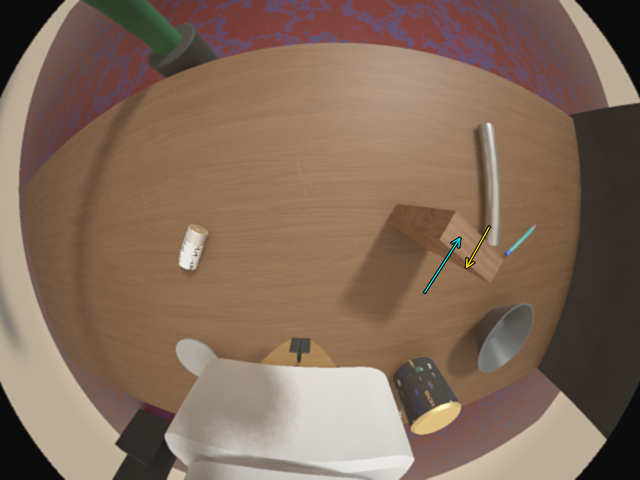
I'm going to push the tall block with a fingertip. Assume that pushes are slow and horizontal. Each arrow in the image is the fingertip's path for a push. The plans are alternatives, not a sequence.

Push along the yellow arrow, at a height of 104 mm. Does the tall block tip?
Yes.

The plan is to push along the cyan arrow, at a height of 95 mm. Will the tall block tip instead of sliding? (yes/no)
yes
